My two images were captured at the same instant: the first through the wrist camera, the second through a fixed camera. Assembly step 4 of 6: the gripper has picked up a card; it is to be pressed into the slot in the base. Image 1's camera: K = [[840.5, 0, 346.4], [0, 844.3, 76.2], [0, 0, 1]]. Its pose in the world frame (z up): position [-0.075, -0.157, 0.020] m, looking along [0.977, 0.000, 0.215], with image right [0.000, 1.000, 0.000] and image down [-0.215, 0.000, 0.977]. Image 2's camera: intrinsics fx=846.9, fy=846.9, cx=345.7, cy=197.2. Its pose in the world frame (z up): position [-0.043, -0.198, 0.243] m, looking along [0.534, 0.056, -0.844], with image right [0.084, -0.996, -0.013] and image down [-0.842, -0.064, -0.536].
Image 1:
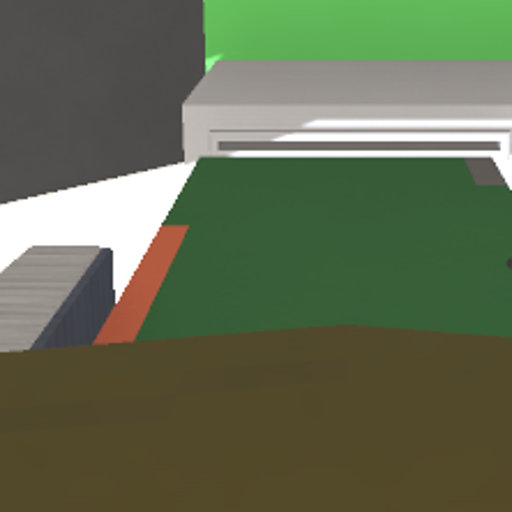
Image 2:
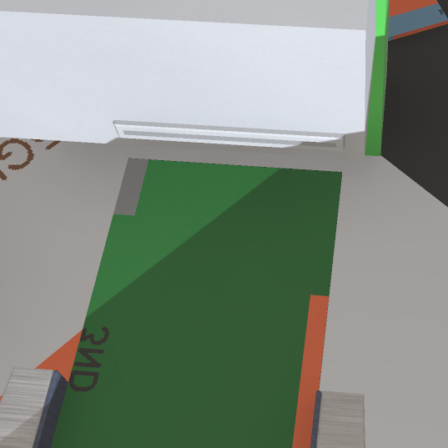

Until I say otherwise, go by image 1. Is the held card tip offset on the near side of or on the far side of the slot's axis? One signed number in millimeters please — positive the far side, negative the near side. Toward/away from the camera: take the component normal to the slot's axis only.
-0.2
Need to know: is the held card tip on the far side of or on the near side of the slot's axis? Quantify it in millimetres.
0.2 mm to the near side
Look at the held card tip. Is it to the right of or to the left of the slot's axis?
left
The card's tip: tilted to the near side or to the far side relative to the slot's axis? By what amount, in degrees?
1° to the far side
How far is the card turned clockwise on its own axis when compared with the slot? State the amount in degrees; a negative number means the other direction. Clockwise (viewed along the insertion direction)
0
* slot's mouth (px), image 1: (359, 146)
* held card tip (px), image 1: (345, 158)
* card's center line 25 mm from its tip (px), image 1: (346, 206)
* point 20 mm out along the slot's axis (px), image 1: (361, 181)
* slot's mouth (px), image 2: (229, 138)
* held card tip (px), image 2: (234, 165)
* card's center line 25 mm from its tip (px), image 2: (218, 253)
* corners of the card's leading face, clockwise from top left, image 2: (133, 157), (336, 171), (336, 173), (134, 159)
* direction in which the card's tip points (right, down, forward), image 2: [0.09, -0.85, 0.52]
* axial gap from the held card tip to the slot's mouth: 8.0 mm
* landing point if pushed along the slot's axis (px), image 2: (239, 139)
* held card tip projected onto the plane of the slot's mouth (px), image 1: (345, 146)
